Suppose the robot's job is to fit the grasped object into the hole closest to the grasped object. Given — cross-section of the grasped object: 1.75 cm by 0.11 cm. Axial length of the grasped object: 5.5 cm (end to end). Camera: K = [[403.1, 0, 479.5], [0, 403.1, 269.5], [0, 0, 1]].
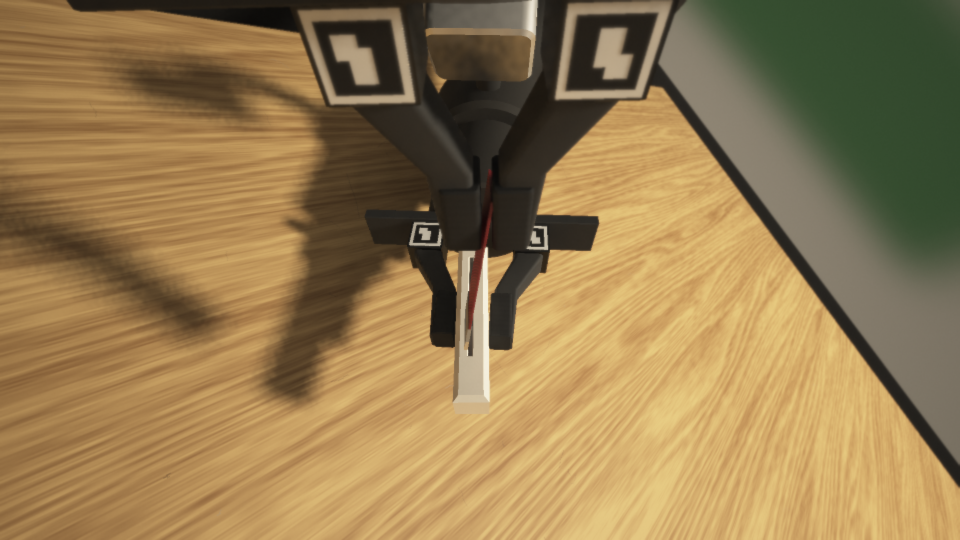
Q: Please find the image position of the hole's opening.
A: (470, 334)
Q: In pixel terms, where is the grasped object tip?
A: (466, 329)
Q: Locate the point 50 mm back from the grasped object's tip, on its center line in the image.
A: (488, 202)
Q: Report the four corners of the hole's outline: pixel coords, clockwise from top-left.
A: (468, 314), (472, 314), (472, 355), (467, 355)
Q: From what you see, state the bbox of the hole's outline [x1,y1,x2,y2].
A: [467, 314, 472, 355]
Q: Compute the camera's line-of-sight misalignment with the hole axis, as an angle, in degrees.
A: 27°
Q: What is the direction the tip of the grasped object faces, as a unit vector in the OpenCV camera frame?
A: [-0.14, 0.76, 0.63]
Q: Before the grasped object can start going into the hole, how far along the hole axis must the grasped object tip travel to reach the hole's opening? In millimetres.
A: 20.7 mm
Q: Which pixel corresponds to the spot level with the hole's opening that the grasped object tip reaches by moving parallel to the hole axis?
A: (468, 354)
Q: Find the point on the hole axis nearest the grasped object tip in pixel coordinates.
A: (467, 307)
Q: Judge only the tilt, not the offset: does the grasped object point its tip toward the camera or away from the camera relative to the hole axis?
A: Toward
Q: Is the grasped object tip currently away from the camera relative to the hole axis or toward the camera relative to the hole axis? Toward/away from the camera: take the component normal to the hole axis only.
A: Toward
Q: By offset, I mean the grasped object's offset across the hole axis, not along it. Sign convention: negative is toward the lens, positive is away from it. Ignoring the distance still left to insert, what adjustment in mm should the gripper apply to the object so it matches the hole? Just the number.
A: 8.7
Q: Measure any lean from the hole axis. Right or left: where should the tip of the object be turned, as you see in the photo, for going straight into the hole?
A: right
